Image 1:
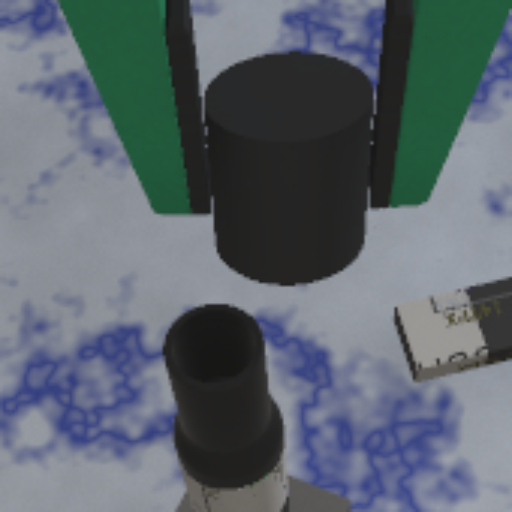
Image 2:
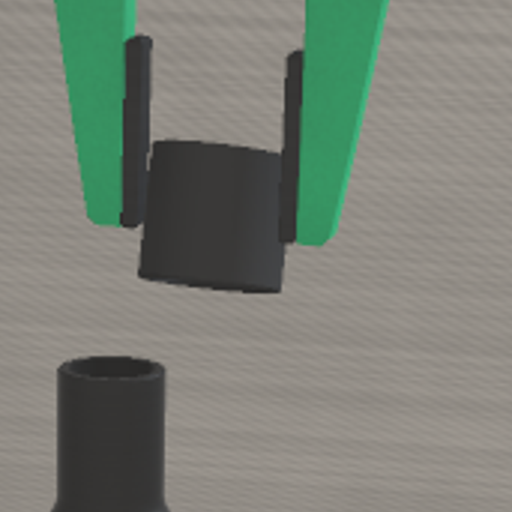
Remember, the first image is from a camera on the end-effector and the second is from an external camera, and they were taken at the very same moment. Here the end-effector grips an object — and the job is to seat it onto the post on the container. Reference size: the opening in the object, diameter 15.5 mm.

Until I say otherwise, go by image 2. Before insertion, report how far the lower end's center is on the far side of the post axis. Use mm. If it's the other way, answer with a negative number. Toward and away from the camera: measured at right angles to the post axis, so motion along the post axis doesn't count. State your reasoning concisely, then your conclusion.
Image 2: lower end at [209, 285], post at [111, 367]
Image 1: lower end at [289, 239], post at [213, 345]
Let g be the gap along the axis, d the offset away from image 2's camera, and s the offset to the right in image 2
s ≈ 12.1 mm
In image 2 it looks 10.8 mm out along the axis: 0.97 g + 0.24 d = 10.8
In image 1 it looks 10.7 mm out along the axis: 0.57 g + 0.82 d + 0.09 s = 10.7
Solving: g = 9.9 mm, d = 4.8 mm
So: 4.8
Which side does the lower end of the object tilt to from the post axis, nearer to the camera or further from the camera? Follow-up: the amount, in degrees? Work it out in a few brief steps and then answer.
If it were straight, the object would be seen about 78° from end-on
It's seen about 93° from end-on
Its back end leans 93 - 78 = 15° further from the camera, so its lower end points nearer to the camera
So: 15 deg nearer
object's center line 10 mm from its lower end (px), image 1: [289, 161]
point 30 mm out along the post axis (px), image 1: [183, 172]
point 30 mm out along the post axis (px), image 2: [114, 134]
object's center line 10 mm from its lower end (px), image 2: [217, 209]
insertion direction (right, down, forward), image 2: [-0.06, 0.97, 0.24]
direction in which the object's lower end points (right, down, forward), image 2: [-0.10, 0.99, -0.04]
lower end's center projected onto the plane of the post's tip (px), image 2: [208, 360]
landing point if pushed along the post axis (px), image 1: [291, 291]
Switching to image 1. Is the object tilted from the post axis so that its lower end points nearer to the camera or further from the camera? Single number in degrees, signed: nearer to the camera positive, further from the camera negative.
16
